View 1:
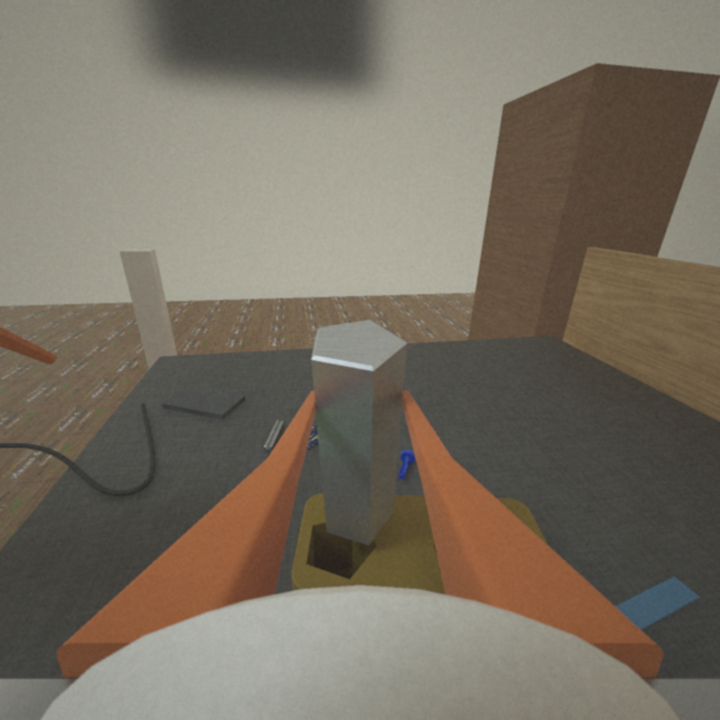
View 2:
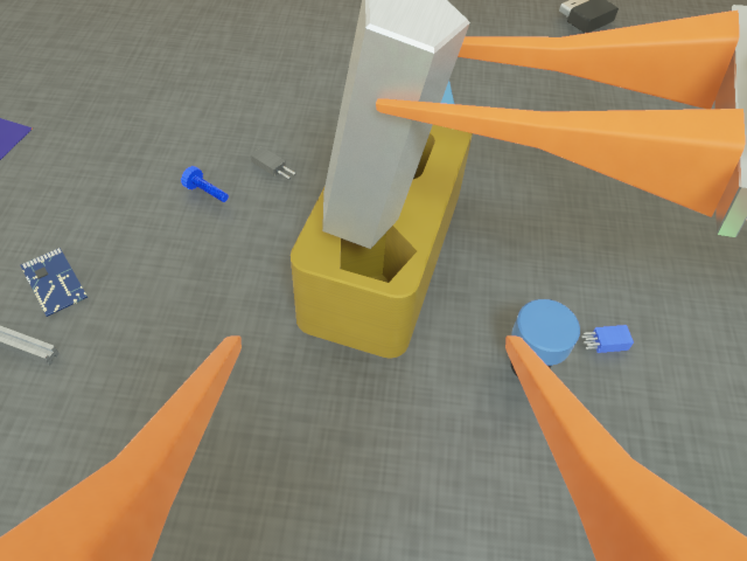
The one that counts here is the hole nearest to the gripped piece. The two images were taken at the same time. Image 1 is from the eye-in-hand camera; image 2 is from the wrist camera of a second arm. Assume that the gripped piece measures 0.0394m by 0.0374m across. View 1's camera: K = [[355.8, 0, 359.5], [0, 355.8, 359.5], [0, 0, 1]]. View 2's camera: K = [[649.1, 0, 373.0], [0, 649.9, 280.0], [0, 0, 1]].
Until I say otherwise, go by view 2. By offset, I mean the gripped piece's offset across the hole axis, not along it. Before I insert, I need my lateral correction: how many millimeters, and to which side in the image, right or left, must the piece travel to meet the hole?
9.9 mm, right

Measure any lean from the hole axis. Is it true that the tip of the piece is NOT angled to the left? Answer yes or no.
no

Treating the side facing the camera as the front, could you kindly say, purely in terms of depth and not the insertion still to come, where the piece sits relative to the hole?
Behind it

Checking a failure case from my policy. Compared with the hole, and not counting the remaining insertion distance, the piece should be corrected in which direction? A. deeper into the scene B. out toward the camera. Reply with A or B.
B

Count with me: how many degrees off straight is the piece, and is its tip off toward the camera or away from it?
3 degrees, away from the camera.

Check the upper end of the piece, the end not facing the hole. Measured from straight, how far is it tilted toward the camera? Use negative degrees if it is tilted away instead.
3°
